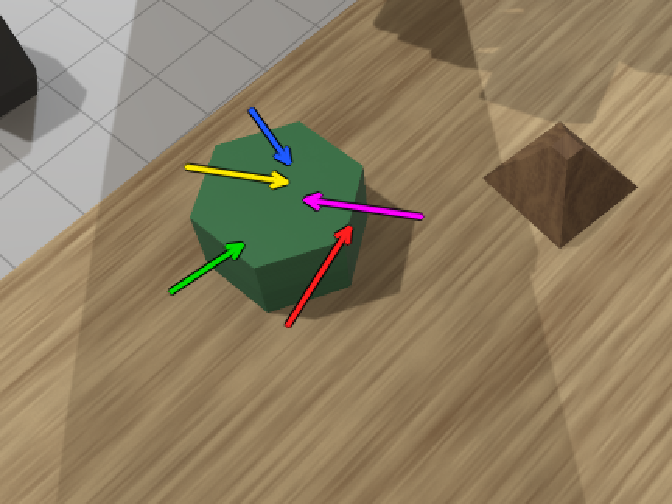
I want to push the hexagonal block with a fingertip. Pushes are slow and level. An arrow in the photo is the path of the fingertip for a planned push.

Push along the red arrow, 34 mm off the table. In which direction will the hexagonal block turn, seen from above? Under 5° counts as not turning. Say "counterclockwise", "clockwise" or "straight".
counterclockwise
